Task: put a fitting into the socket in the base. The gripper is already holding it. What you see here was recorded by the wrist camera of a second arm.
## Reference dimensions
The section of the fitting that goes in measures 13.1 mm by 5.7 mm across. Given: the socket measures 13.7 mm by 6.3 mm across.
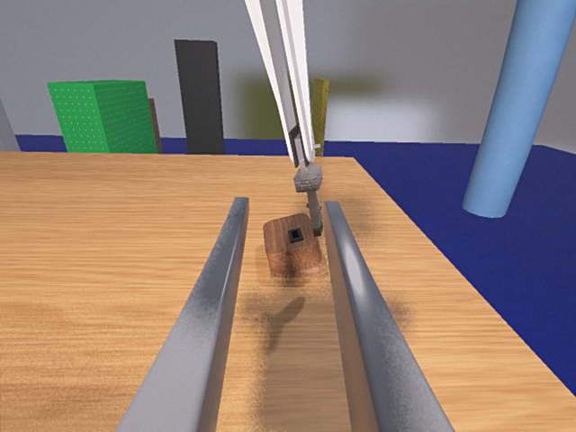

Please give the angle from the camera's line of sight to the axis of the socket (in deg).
58.8

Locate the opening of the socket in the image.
(295, 234)

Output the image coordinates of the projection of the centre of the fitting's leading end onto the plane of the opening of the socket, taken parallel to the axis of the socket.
(321, 246)

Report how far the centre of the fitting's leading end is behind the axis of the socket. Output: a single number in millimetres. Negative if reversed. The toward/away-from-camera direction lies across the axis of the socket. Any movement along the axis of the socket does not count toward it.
-28

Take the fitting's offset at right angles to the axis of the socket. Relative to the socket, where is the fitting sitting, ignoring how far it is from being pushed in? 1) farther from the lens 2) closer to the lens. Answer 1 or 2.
2

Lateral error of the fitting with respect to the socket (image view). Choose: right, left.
Right

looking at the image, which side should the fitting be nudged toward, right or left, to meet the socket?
left

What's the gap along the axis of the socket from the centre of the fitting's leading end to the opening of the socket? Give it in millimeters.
14 mm

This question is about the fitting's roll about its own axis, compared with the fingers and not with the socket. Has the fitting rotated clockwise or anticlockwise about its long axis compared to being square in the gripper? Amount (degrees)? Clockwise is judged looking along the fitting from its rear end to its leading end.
Hard to tell from this view: probably between 12.0° clockwise and 18.0° anticlockwise. I'd look again from closer, or from another side.

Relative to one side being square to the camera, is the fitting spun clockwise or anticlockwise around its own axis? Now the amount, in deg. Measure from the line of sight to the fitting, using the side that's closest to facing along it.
Hard to tell from this view: somewhere between 20.0° clockwise and 9.0° anticlockwise. A closer look or another angle would help.

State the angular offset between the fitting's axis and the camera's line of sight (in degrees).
58.2

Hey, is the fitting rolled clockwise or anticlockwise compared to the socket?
clockwise

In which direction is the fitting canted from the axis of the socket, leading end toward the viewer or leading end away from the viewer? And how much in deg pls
0.0°

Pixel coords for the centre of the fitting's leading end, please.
(318, 232)
